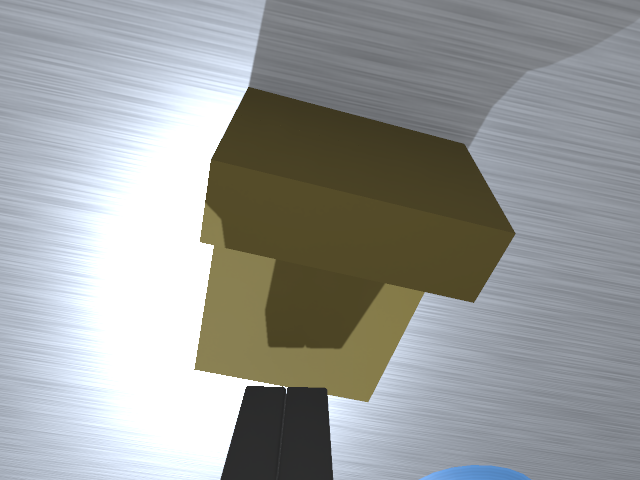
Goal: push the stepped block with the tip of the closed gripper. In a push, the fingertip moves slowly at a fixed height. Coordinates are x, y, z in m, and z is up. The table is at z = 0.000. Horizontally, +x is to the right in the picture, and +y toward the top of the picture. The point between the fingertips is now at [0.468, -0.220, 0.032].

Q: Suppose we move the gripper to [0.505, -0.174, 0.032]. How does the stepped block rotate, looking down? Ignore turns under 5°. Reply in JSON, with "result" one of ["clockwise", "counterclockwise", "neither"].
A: {"result": "counterclockwise"}

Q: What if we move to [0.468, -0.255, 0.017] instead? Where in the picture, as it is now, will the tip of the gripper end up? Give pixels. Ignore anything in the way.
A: [296, 434]
